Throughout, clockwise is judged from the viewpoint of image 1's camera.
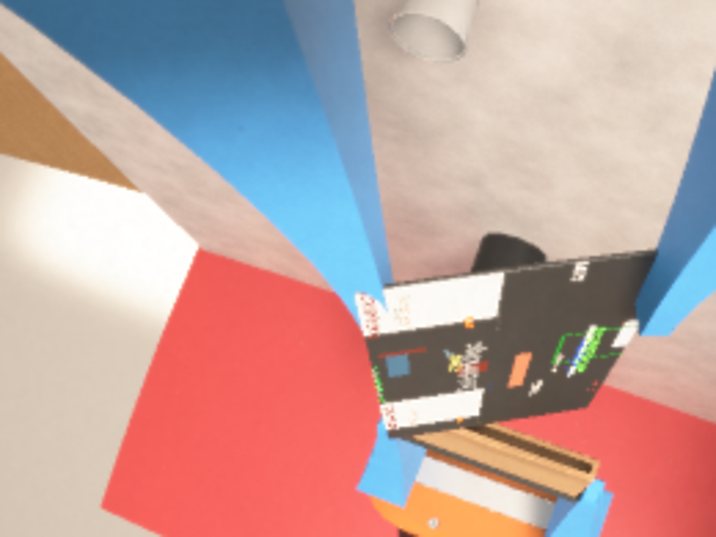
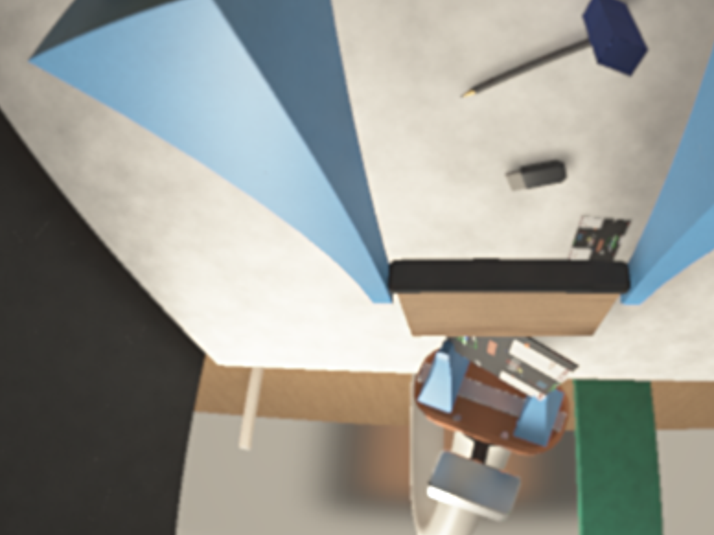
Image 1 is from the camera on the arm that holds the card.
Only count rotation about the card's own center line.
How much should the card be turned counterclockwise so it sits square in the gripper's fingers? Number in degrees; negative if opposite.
-10
